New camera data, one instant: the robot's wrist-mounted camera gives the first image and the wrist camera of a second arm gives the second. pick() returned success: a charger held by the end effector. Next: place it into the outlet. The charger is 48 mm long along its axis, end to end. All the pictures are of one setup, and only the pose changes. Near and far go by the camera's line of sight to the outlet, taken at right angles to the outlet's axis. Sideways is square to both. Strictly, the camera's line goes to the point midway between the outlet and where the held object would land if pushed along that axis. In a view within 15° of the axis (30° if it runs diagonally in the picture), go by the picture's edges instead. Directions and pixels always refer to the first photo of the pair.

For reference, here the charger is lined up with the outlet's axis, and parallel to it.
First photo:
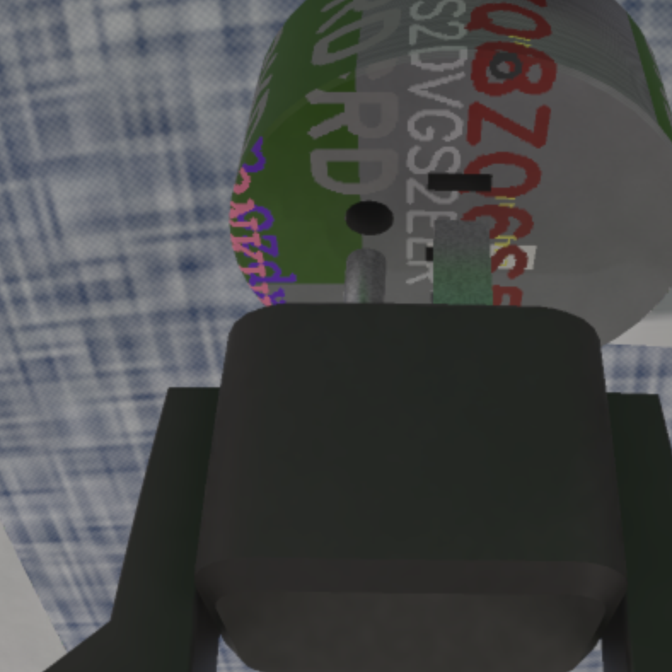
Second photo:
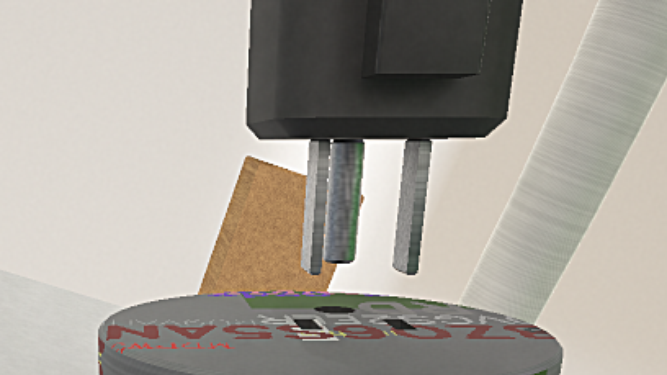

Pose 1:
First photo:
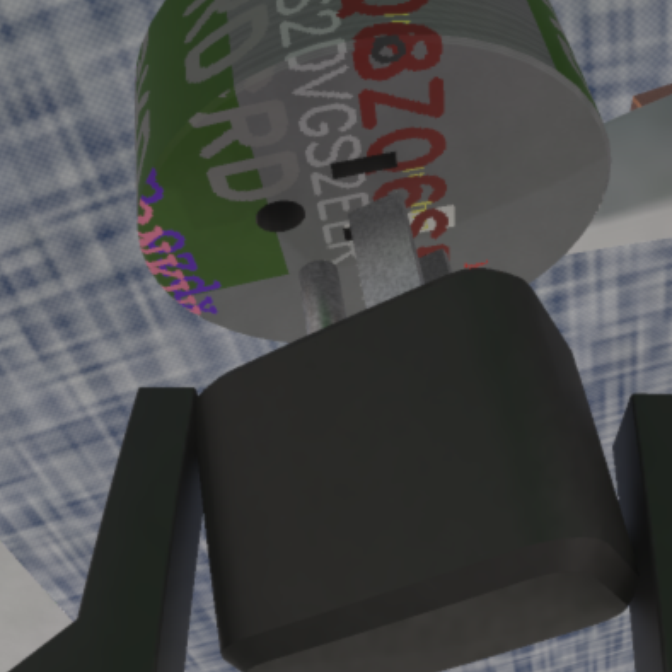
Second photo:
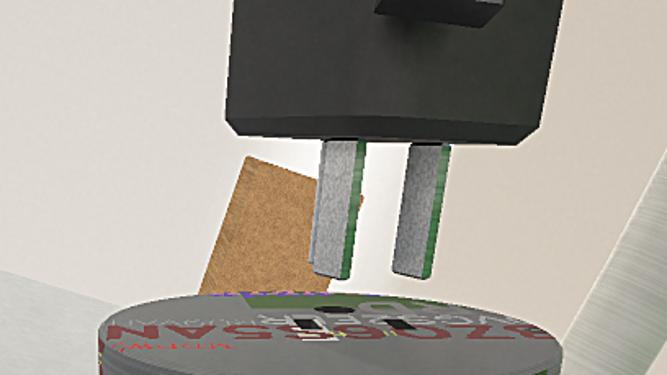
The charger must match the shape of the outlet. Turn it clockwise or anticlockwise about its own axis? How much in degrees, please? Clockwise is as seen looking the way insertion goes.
21 degrees clockwise
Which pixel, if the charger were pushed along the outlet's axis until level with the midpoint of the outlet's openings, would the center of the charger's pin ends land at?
(351, 205)

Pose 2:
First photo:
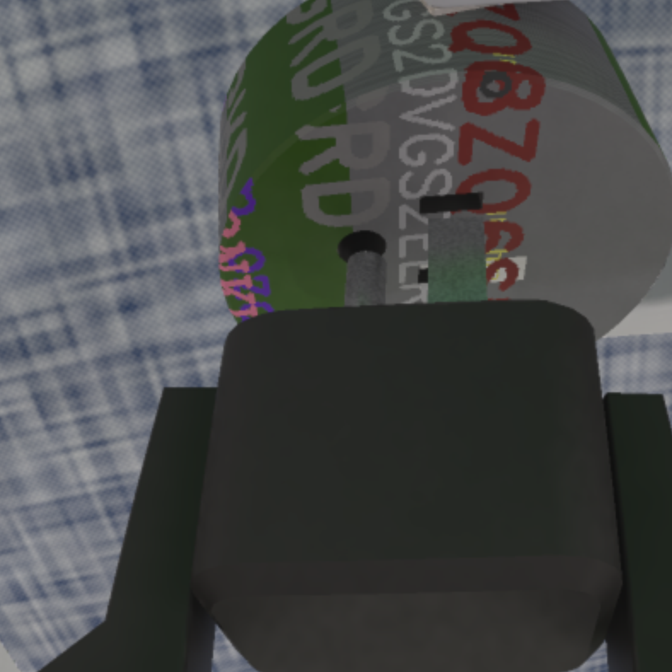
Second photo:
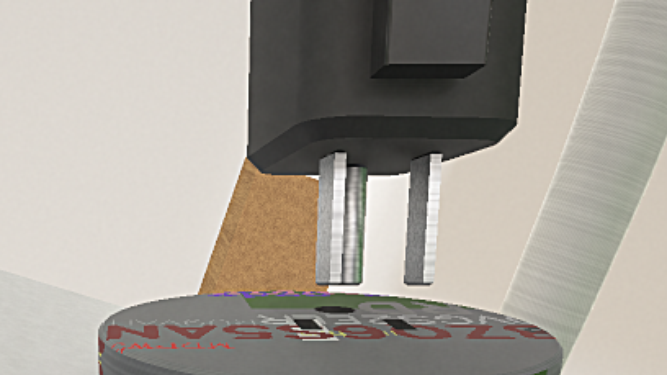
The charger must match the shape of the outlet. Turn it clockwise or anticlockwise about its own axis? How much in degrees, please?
5 degrees clockwise
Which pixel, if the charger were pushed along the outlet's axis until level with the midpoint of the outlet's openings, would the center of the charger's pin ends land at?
(410, 233)

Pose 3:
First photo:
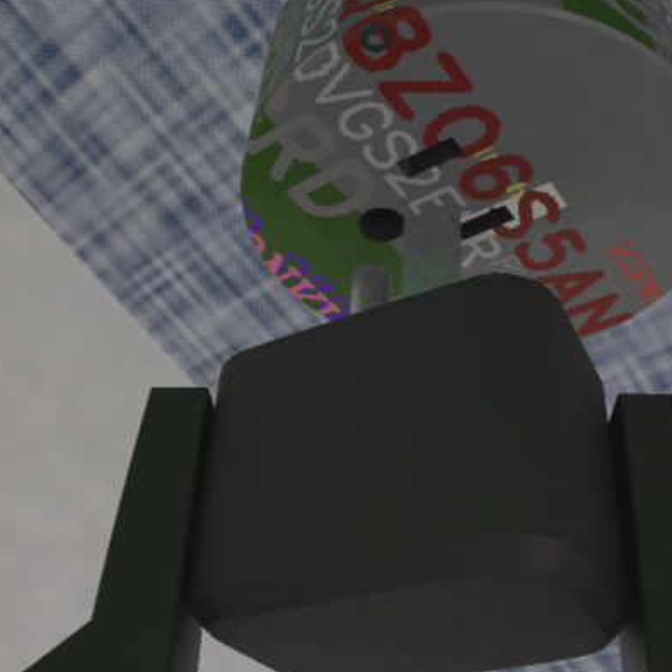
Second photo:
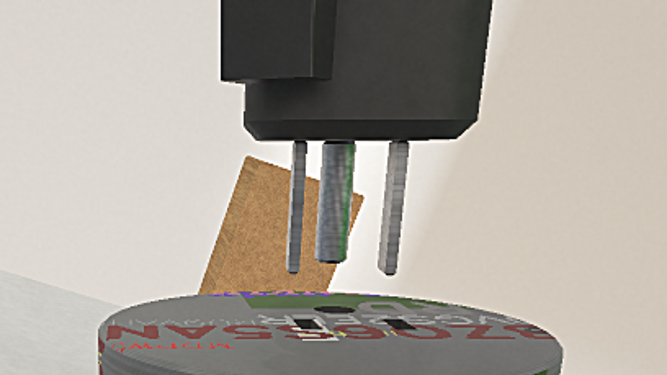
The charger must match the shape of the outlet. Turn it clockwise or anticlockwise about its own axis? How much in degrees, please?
7 degrees anticlockwise
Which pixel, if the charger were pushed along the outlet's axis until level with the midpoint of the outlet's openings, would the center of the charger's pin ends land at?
(416, 219)

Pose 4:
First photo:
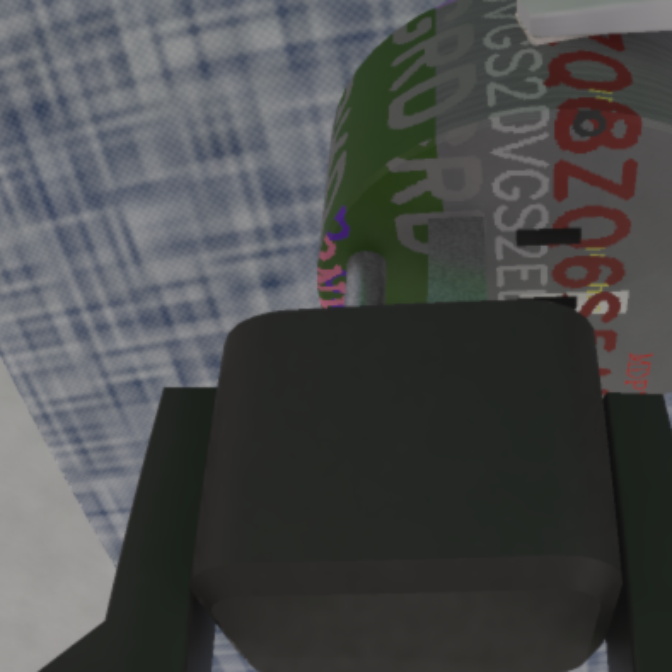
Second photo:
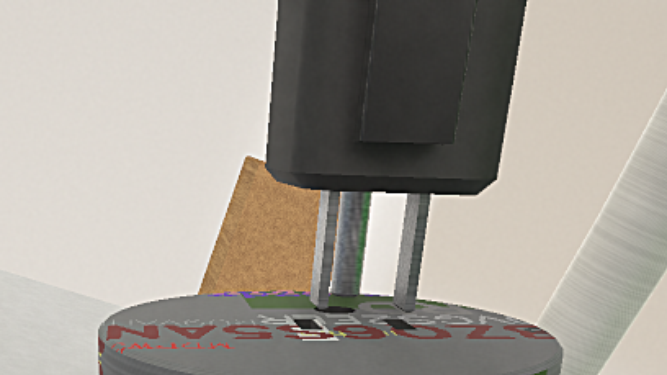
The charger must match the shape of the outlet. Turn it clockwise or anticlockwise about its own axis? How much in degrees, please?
1 degree anticlockwise
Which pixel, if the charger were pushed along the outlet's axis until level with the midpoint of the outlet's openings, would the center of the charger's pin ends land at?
(415, 257)

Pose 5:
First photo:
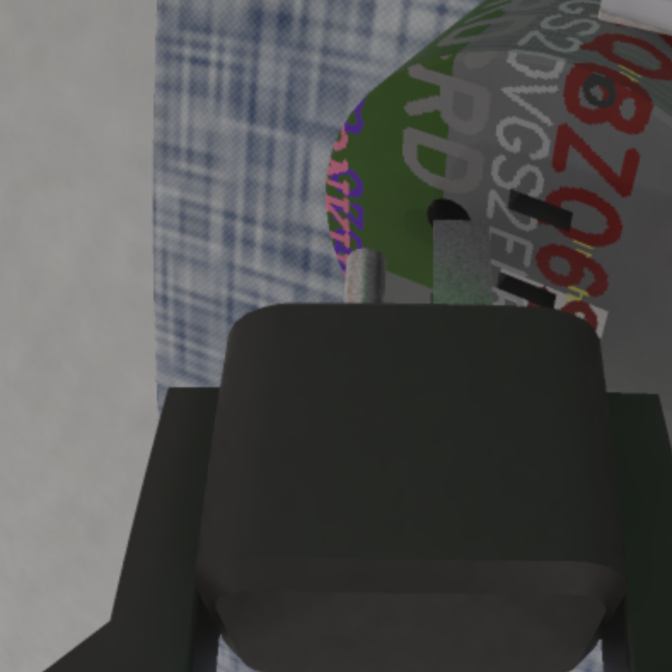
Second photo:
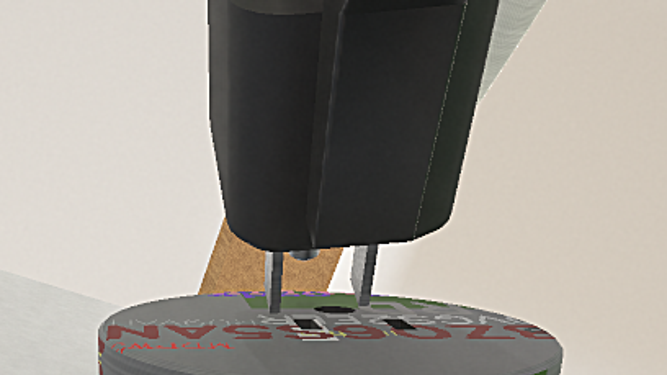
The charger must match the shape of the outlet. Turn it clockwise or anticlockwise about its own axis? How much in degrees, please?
0 degrees
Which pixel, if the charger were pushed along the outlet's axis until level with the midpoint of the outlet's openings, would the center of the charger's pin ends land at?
(434, 238)
